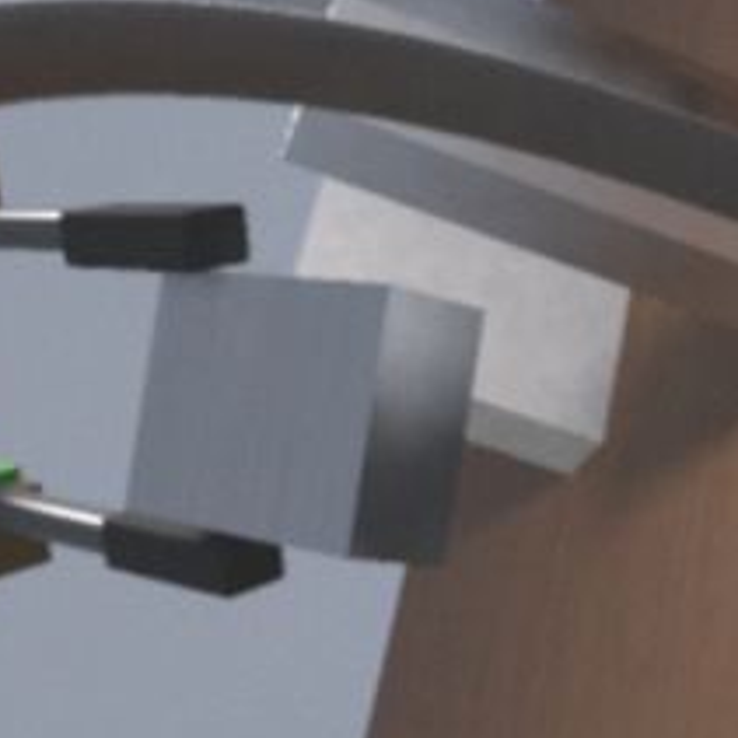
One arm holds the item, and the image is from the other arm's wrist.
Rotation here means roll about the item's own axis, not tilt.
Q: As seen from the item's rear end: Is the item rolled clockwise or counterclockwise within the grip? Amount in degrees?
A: 20 degrees counterclockwise
